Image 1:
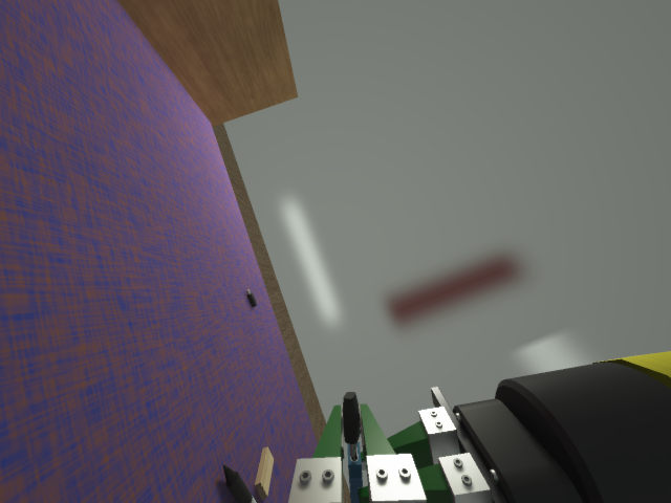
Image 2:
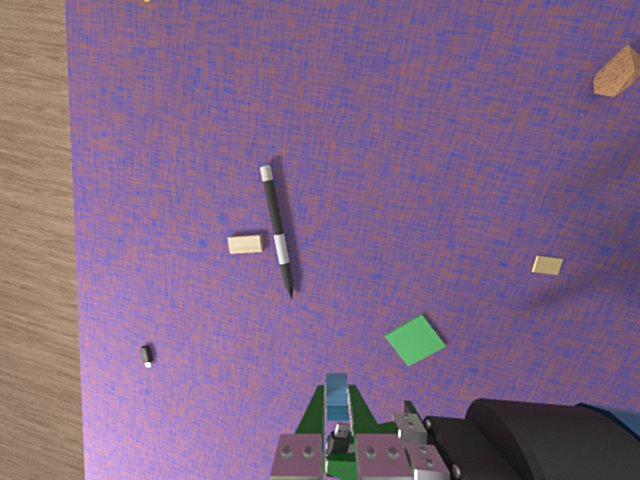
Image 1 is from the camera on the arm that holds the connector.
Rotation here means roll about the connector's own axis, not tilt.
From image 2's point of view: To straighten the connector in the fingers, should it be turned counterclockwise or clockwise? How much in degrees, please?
Clockwise, 15 deg

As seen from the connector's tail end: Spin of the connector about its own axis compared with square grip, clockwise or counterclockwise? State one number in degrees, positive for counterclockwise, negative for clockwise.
-15

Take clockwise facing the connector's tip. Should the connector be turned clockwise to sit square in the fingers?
Yes
